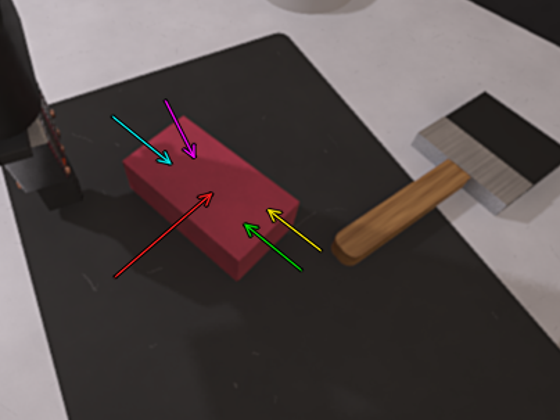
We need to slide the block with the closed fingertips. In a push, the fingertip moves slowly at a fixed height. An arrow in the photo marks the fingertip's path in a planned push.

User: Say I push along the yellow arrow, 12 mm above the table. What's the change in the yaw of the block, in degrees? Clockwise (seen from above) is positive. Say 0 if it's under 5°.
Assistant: -7

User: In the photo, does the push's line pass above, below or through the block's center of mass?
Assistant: Above it

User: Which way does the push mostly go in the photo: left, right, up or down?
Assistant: left
